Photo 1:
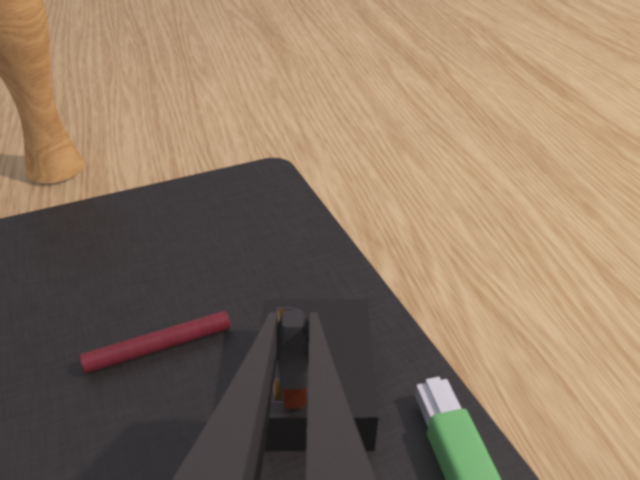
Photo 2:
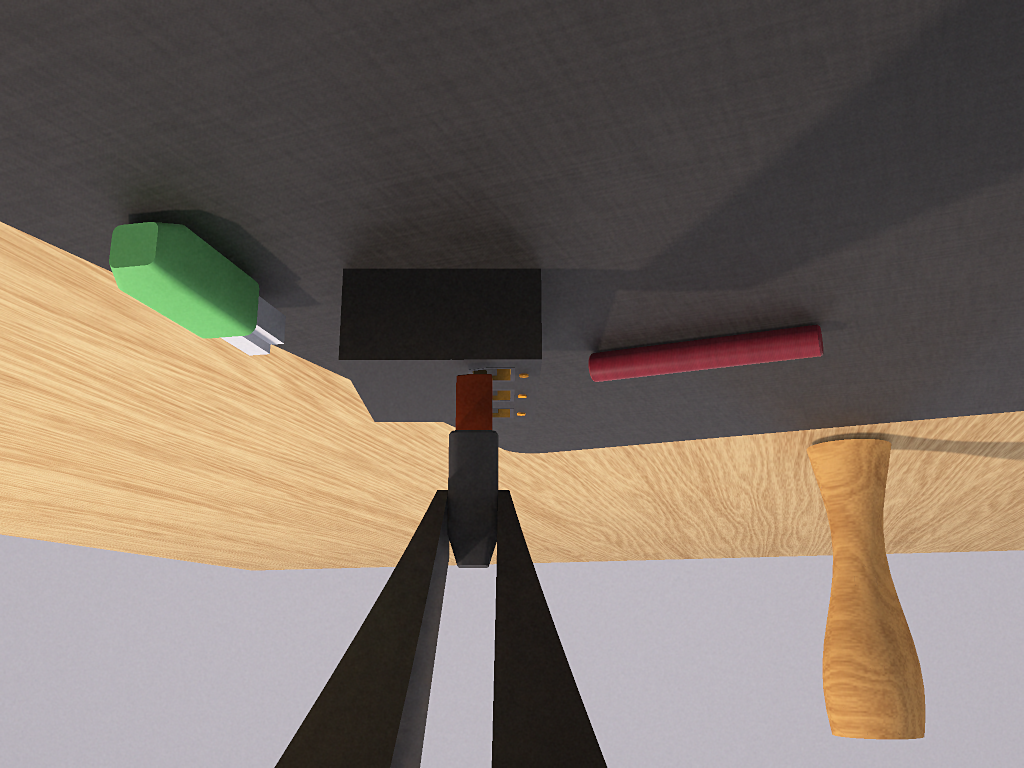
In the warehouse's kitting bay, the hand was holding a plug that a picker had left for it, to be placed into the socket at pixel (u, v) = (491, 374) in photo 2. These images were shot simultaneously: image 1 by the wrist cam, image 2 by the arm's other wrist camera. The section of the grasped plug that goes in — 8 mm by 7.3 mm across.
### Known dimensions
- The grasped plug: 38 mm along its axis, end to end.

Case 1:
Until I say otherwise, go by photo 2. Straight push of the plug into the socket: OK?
No. Shift the plug 4 mm to the right and 5 mm away from the viewer. Then guide it straight in.
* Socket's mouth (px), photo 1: (285, 390)
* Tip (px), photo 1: (295, 398)
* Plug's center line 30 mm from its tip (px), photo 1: (293, 337)
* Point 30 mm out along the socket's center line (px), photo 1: (282, 329)
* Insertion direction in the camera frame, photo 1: [-0.01, 0.78, 0.63]
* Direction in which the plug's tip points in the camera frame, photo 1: [-0.01, 0.78, 0.63]
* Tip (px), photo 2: (474, 378)
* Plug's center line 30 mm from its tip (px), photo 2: (473, 524)
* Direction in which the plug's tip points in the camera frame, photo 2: [0.00, -0.96, 0.27]
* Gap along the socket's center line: 2 mm
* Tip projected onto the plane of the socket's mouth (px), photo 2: (474, 367)
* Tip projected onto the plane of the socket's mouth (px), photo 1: (295, 403)
